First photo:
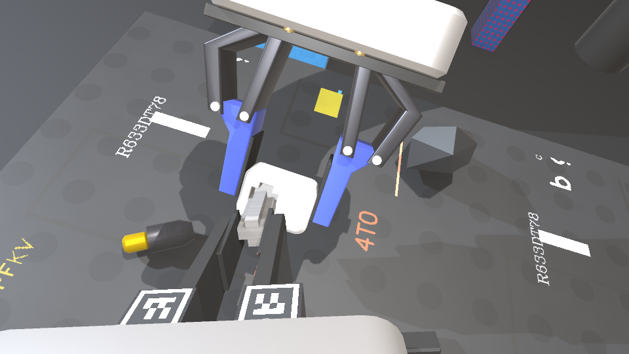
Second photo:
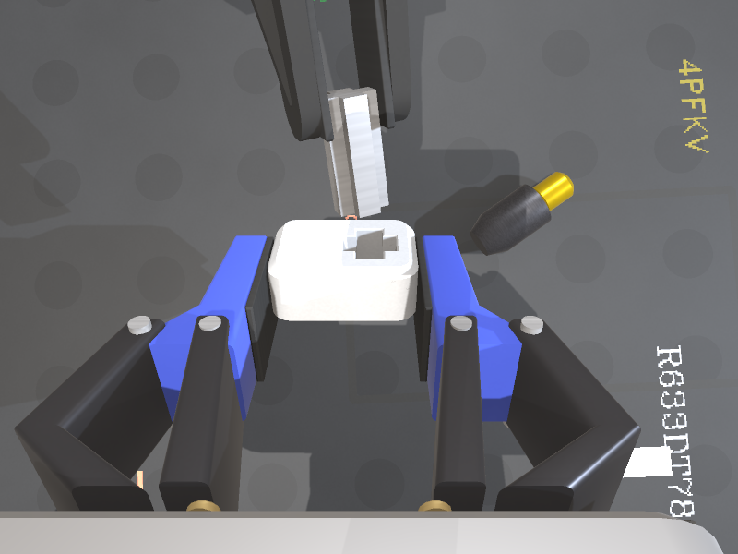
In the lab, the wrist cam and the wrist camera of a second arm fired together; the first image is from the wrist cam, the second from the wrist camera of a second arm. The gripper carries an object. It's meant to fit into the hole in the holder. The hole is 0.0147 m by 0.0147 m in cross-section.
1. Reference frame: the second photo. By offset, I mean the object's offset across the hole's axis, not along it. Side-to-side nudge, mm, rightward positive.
1.9 mm
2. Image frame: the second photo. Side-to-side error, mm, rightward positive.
-1.9 mm
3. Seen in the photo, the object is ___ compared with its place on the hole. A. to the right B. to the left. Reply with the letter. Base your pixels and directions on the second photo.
B
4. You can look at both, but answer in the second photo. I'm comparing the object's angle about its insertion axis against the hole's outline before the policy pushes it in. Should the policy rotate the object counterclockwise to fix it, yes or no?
No.
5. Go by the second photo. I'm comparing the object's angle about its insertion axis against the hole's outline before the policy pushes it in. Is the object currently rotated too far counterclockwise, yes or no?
Yes.
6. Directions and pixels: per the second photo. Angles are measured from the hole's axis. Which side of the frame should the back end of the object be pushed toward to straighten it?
Right
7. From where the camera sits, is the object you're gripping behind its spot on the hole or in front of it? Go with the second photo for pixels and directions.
In front
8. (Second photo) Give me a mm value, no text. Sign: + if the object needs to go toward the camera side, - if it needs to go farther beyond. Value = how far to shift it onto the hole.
-1.7
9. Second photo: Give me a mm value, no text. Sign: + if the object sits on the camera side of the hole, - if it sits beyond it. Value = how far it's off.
1.7
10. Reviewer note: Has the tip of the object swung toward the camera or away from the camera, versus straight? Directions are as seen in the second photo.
The tip has swung 7.8° toward the camera.
